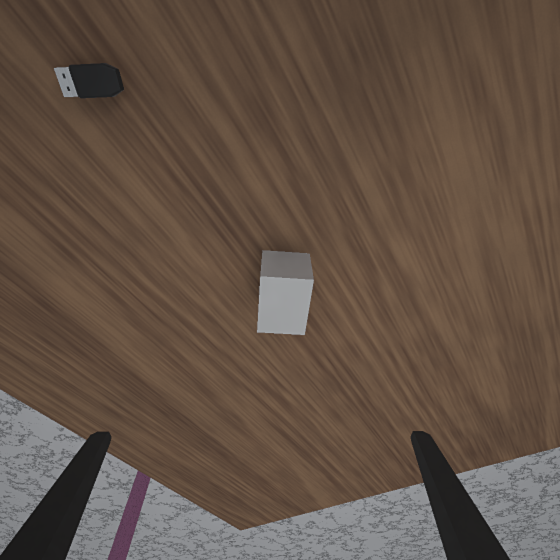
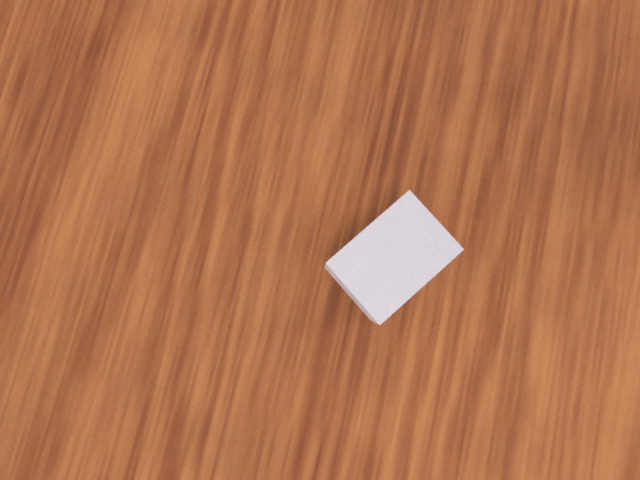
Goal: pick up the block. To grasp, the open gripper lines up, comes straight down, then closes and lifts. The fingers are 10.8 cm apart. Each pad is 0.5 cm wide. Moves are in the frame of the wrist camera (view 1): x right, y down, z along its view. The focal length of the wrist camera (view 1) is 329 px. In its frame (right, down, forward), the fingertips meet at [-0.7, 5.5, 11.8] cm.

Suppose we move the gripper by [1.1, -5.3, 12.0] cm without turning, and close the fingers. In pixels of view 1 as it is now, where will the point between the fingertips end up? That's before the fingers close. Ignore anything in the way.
[285, 282]

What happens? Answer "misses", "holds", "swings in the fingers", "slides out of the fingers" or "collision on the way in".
holds

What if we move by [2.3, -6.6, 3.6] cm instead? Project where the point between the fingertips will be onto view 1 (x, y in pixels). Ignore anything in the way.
[314, 256]

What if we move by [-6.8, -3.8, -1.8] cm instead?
[34, 336]

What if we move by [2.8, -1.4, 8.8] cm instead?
[313, 346]

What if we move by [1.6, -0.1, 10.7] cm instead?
[293, 359]
